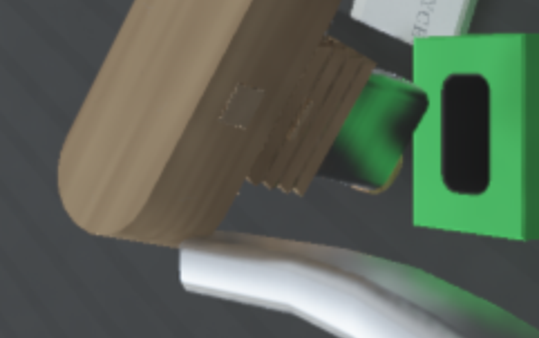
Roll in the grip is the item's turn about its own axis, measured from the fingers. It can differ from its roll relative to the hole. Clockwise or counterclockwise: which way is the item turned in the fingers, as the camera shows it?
clockwise
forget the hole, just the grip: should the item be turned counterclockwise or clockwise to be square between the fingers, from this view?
counterclockwise
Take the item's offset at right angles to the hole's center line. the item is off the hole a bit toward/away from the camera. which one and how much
away, 4.9 mm
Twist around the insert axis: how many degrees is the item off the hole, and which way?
25°, clockwise
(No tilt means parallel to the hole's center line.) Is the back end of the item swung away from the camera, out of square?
No
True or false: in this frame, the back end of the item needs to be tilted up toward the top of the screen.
False
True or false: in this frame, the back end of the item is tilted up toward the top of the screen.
True
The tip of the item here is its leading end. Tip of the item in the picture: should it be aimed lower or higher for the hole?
higher
